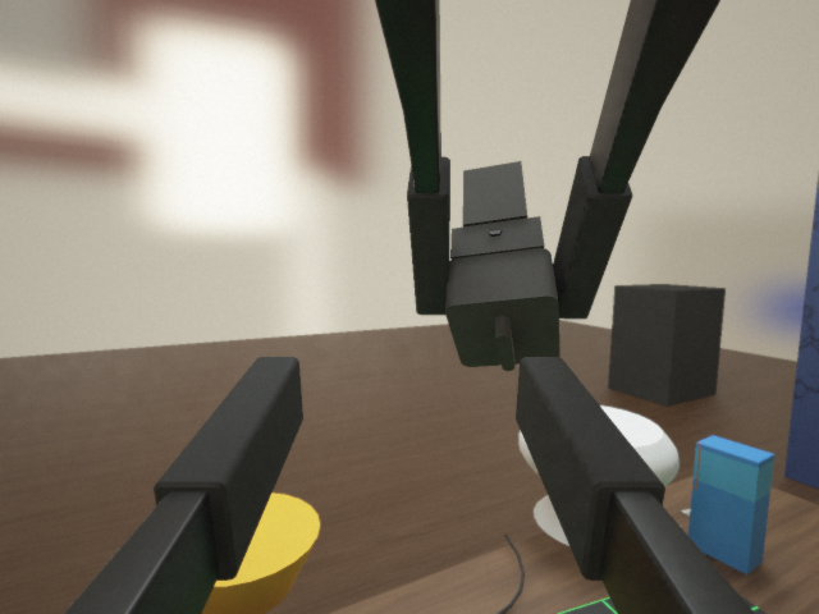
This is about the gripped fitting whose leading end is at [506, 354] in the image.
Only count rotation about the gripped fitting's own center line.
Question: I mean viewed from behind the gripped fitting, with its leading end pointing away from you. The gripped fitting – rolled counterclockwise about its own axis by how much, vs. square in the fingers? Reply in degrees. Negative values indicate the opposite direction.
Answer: -11
